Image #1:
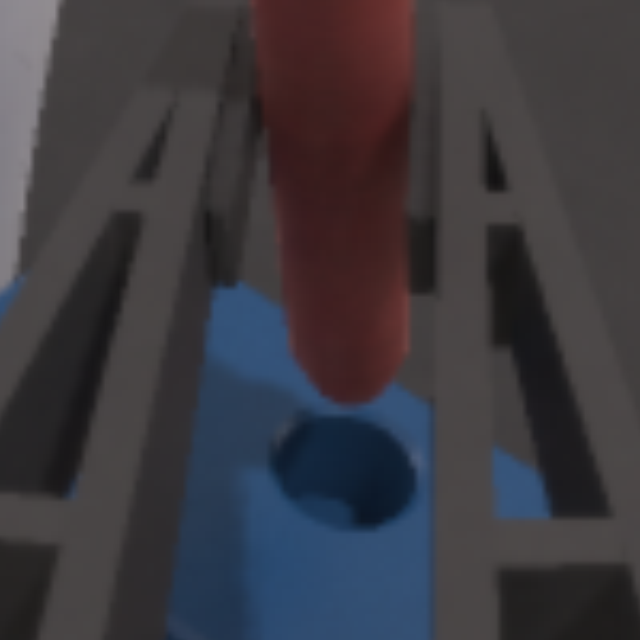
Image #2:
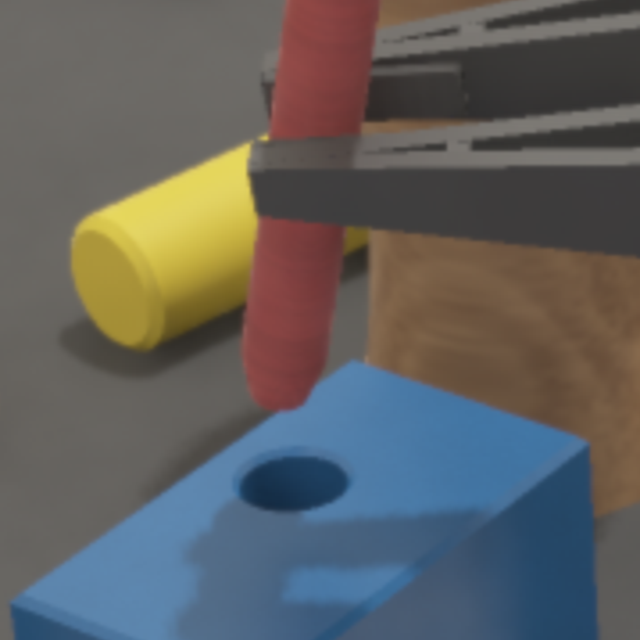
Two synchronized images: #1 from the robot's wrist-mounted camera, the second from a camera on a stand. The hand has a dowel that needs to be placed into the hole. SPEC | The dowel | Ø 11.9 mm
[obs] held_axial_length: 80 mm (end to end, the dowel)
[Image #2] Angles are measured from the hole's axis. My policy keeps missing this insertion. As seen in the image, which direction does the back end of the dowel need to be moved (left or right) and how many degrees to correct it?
Left, 9.8 degrees
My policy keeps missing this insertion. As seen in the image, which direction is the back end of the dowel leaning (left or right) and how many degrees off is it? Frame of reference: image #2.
Right, 9.8 degrees
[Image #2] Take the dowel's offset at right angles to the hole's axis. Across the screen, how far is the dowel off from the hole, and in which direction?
0.8 mm to the left
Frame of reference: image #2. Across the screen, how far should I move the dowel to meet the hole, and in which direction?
0.8 mm to the right
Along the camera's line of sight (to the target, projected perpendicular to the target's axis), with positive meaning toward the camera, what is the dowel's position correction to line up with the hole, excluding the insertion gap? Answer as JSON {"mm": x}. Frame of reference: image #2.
{"mm": -2.4}
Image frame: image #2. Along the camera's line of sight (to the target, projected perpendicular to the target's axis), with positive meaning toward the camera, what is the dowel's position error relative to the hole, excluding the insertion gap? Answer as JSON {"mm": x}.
{"mm": 2.4}
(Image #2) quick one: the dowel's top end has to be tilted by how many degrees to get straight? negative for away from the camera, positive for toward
-13.2°
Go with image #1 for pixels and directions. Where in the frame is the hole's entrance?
(347, 465)
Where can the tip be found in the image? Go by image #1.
(351, 369)
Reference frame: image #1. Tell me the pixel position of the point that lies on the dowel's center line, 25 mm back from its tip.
(343, 236)
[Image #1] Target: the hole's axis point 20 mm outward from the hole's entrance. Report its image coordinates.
(383, 349)
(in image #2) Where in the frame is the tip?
(279, 390)
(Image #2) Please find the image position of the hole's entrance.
(293, 478)
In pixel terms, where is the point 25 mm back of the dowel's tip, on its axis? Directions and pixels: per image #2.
(298, 253)
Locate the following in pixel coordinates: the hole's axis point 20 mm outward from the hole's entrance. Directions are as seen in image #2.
(281, 354)
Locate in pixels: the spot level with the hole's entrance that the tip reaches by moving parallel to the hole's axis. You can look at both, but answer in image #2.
(288, 488)
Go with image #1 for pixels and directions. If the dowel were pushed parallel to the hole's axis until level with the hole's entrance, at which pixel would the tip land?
(324, 459)
